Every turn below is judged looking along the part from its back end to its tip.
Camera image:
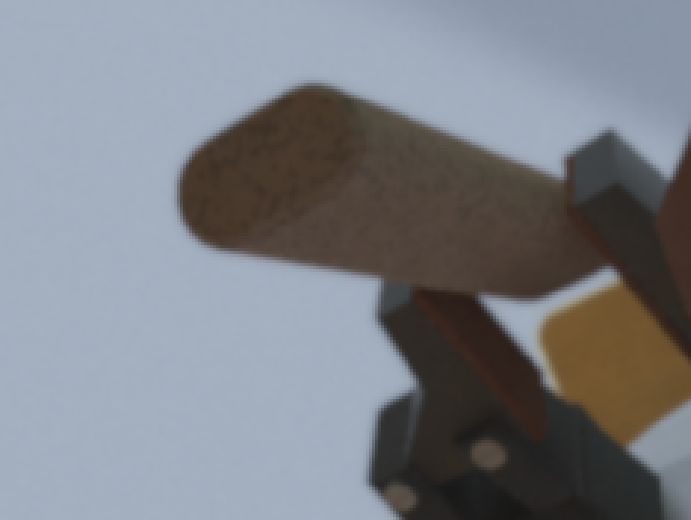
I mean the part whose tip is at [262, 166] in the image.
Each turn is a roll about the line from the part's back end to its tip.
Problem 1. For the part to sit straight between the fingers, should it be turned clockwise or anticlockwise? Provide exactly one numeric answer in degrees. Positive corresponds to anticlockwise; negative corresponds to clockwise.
-2
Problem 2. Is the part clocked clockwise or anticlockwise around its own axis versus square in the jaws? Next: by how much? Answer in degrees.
Anticlockwise, 2°
